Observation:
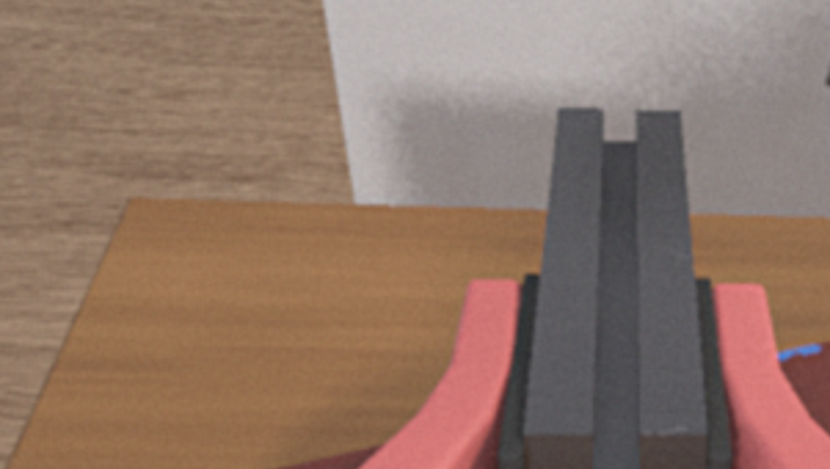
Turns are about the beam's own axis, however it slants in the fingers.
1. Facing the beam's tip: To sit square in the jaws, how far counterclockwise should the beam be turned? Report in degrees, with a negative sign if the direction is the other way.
0
